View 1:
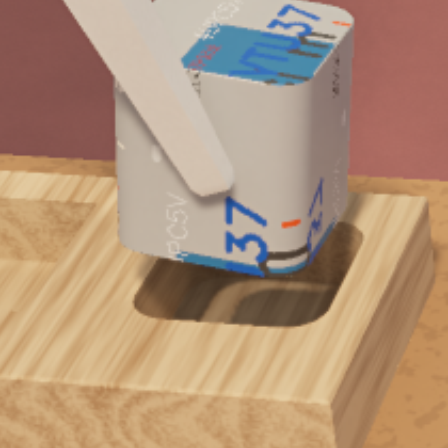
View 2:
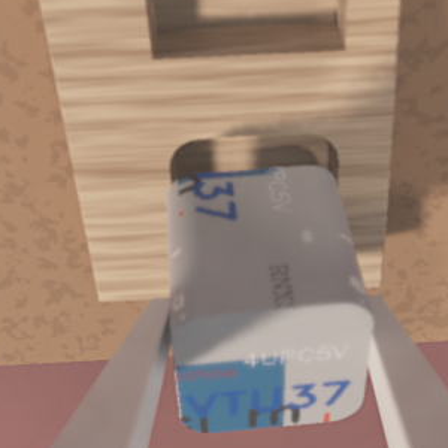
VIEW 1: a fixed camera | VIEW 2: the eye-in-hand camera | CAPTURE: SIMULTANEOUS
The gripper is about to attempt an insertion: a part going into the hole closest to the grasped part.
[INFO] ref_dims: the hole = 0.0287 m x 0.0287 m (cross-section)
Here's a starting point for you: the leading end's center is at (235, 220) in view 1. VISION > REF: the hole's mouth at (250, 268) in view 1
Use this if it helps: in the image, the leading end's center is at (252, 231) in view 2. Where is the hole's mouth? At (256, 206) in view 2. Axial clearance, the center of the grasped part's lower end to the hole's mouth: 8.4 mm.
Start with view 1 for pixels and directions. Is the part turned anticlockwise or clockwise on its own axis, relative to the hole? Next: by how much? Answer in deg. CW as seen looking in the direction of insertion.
1° clockwise
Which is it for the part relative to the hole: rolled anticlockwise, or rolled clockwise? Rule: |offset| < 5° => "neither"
neither
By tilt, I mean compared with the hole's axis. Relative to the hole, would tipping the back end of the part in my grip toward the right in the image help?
No
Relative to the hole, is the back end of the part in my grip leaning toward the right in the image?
Yes
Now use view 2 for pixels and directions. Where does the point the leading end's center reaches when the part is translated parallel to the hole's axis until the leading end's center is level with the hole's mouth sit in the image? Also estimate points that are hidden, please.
(251, 203)
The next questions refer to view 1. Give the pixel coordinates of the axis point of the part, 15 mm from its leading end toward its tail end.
(235, 123)
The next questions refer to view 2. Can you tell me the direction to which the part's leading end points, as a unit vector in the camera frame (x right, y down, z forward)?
[-0.12, -0.66, 0.75]
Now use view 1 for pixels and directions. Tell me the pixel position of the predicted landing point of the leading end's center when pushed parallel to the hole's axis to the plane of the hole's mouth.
(242, 271)
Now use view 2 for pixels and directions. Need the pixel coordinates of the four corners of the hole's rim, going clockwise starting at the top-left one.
(165, 140), (339, 131), (336, 265), (181, 274)
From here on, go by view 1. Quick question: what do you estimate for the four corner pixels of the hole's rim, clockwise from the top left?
(187, 211), (372, 223), (319, 330), (121, 316)
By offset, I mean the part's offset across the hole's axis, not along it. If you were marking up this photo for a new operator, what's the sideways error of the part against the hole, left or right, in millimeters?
Left, 1.1 mm
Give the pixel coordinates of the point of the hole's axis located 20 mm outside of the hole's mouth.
(231, 144)
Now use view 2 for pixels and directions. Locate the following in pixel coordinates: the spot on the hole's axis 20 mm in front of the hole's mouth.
(260, 281)
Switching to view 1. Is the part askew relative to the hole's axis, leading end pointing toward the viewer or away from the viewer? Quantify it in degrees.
1° toward
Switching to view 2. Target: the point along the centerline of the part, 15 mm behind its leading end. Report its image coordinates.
(262, 300)
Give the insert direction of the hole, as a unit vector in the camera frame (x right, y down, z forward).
[-0.05, -0.56, 0.82]
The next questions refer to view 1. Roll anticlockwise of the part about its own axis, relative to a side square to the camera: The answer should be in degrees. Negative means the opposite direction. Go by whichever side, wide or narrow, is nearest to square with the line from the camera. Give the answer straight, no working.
-19
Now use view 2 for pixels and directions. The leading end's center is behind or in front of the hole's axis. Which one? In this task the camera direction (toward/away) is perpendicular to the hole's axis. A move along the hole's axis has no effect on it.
in front
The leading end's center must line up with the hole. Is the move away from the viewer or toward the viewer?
away
